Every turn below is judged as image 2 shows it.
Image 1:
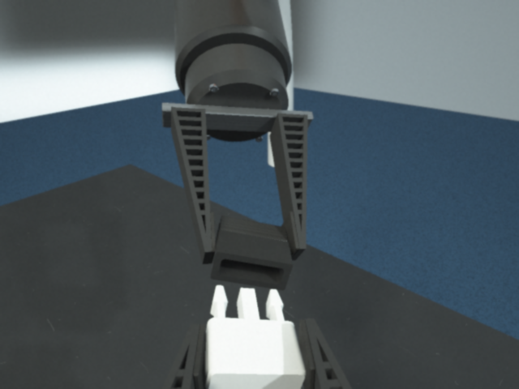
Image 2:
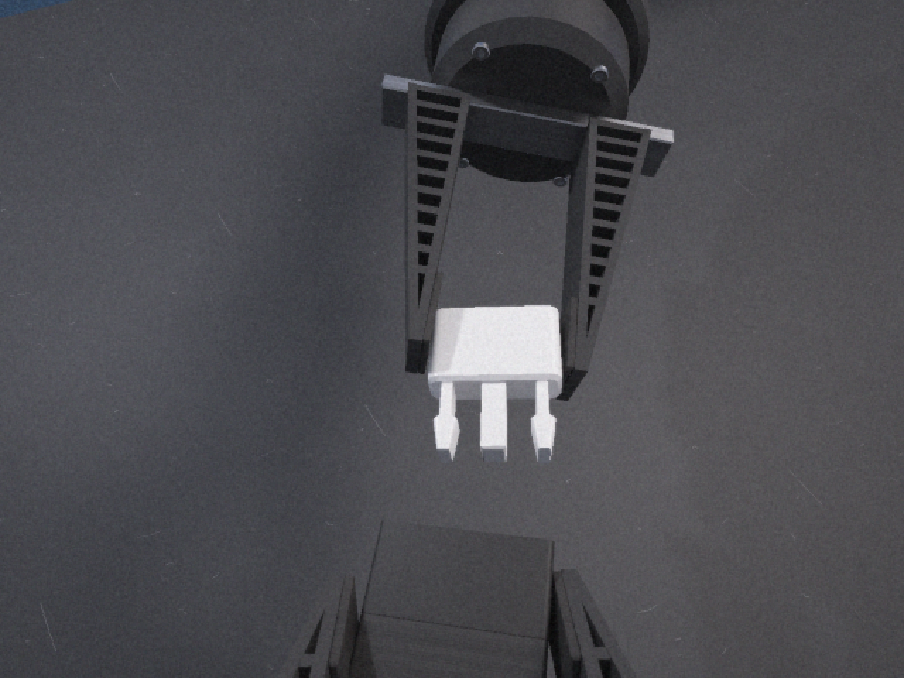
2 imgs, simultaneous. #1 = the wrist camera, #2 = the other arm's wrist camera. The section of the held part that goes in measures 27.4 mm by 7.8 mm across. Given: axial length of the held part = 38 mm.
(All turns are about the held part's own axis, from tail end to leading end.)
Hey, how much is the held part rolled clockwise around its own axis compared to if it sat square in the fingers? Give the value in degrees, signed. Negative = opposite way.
-13
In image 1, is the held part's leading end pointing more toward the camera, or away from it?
away
